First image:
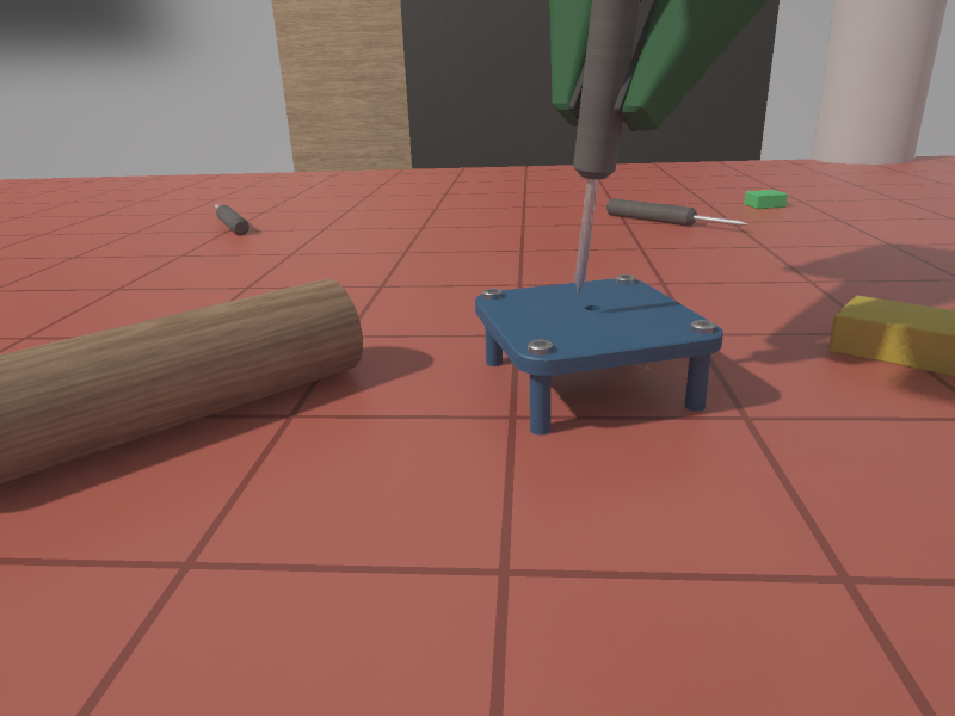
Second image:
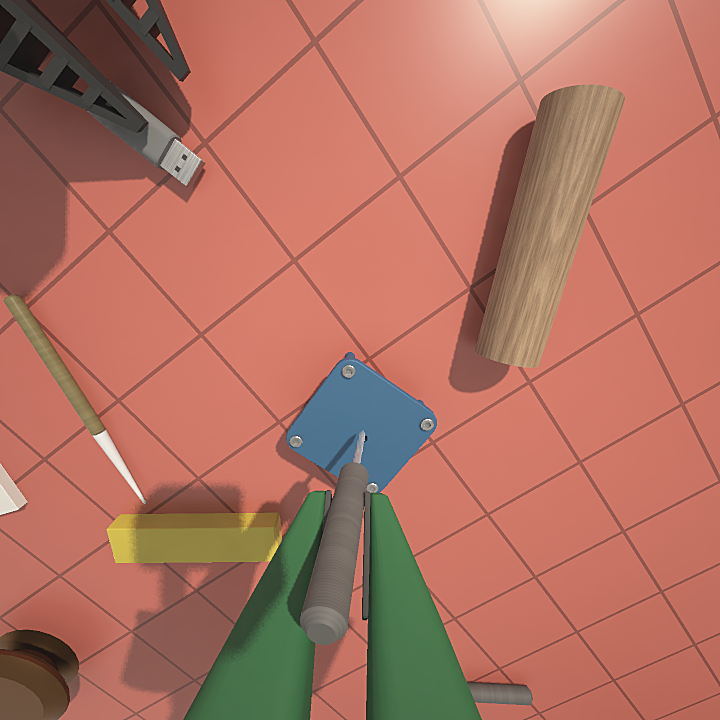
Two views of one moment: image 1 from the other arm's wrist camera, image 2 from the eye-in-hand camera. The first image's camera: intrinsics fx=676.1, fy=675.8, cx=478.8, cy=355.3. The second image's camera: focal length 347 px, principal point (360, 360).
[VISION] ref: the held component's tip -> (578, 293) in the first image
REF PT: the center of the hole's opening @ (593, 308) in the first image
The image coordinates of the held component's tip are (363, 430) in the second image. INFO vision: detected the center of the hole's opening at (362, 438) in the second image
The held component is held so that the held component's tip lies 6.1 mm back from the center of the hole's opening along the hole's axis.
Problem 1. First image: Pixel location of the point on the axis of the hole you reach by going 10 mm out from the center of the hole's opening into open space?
(594, 271)
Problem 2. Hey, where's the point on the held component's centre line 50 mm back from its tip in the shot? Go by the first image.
(605, 84)
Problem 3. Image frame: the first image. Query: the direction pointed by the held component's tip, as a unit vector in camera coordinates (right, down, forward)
[-0.05, 0.89, 0.45]
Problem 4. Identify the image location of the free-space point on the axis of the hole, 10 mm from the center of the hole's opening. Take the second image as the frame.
(363, 450)
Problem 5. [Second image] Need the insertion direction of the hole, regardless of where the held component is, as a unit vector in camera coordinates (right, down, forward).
[-0.01, -0.29, 0.96]
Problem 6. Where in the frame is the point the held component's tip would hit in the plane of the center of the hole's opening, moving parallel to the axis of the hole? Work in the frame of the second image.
(362, 423)
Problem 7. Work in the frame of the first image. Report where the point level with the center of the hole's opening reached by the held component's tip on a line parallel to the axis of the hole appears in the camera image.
(577, 315)
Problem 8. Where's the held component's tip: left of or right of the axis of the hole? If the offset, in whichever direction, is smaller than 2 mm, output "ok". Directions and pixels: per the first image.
Left
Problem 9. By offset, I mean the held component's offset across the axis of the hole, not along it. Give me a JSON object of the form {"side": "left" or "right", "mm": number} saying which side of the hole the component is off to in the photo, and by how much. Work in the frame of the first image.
{"side": "left", "mm": 4}
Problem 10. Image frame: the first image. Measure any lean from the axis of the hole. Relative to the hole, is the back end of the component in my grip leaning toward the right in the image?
Yes
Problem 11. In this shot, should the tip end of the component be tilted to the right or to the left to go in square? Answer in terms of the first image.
It should be tilted to the right.
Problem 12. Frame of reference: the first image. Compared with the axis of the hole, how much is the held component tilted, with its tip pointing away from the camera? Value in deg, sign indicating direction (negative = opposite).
3.4
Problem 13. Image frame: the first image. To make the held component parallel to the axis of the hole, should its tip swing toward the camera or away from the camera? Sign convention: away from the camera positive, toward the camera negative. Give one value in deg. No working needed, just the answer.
-3.4
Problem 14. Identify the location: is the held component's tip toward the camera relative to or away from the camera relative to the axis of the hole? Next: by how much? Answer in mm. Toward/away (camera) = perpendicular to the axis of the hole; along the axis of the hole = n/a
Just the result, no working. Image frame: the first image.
Toward, 6 mm
